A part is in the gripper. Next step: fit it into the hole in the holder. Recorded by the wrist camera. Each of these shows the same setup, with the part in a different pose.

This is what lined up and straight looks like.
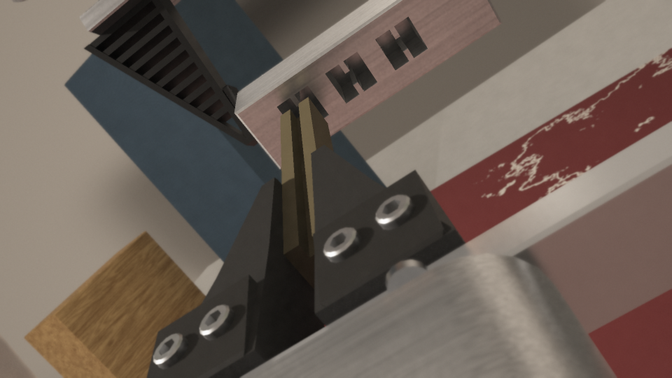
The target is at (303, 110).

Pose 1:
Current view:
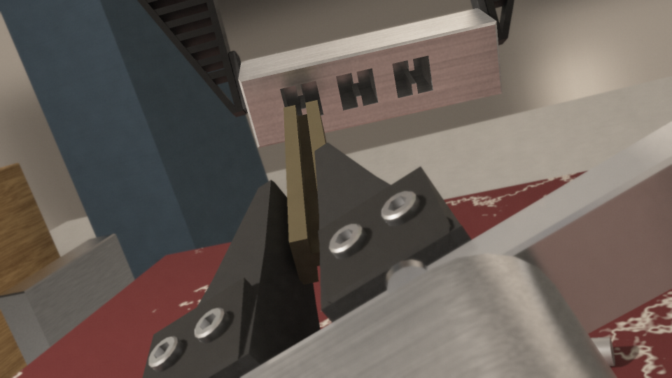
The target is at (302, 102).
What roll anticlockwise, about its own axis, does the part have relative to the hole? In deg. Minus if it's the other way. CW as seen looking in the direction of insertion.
0.0
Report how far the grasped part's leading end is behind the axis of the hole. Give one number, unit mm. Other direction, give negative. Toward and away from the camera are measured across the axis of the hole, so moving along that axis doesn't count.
0.5
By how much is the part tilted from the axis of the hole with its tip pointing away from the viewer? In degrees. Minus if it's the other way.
0.0
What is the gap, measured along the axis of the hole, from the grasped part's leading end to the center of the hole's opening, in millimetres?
12.5 mm

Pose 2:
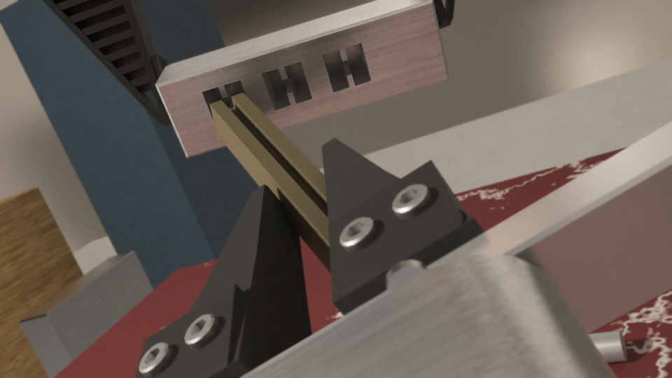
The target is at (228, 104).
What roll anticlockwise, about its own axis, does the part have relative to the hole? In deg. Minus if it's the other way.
-7.3
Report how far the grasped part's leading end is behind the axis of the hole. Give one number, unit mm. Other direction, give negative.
1.3
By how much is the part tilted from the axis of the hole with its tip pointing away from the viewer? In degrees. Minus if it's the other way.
-1.4
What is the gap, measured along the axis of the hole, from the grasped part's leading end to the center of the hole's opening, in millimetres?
2.8 mm

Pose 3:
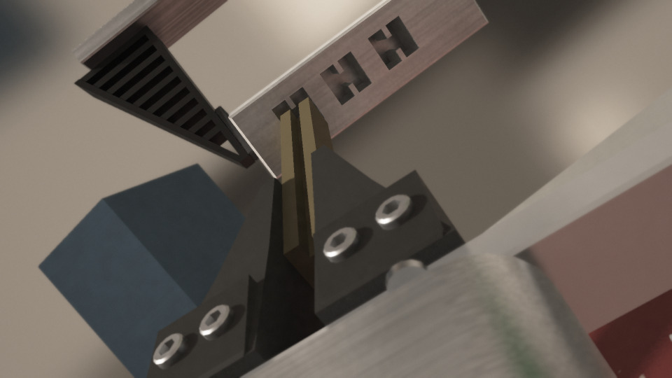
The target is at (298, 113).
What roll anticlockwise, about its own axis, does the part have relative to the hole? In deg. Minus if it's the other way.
0.0
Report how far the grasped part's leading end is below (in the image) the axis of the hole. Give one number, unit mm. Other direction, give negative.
1.3
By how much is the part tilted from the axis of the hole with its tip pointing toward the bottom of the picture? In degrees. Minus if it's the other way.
-16.6
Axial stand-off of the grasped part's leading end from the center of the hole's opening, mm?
Unclear when looking along the axis: about 0 to 15 mm. A side view would settle it.

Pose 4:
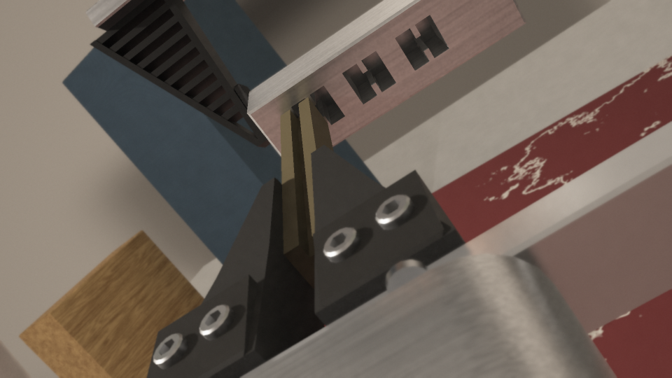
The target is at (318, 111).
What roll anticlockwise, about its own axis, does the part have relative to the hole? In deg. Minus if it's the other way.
0.7
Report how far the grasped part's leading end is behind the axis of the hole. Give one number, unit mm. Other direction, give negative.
1.6
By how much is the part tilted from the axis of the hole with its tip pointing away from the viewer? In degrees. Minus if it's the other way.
0.0
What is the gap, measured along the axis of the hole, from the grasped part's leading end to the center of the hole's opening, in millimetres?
0.2 mm

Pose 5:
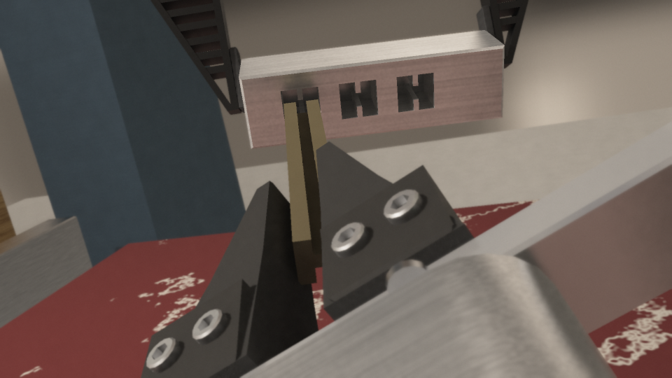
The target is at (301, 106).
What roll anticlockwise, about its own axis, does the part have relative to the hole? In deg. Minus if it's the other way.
0.0
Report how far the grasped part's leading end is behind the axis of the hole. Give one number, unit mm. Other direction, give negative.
0.0
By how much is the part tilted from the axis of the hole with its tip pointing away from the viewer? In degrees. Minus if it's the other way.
-0.6
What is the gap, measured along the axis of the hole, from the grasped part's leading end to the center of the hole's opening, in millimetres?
8.3 mm

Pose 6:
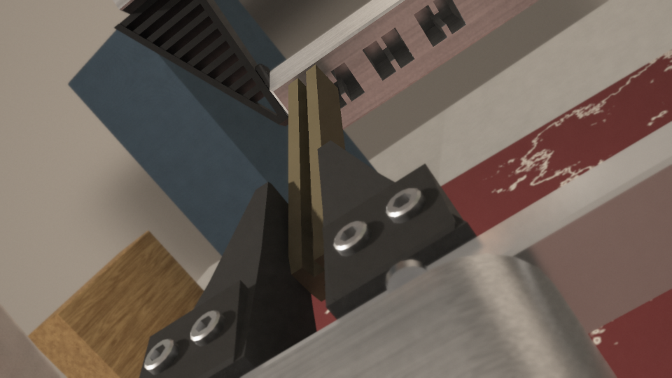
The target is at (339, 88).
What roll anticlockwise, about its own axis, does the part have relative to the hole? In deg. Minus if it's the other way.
5.7
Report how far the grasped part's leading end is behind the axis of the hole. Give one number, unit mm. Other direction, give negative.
-4.4
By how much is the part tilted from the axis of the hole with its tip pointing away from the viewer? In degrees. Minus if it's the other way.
-11.3
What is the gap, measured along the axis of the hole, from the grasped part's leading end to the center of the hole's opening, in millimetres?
7.4 mm

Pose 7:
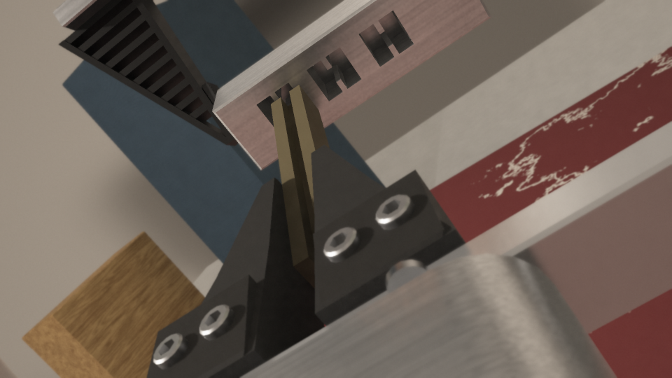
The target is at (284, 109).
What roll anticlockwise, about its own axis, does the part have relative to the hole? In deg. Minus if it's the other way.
0.0
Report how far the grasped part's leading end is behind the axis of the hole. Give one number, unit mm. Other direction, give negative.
-0.6
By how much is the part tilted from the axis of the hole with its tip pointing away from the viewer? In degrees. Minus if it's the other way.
-5.2
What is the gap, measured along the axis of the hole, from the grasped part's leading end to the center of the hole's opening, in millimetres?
0.6 mm
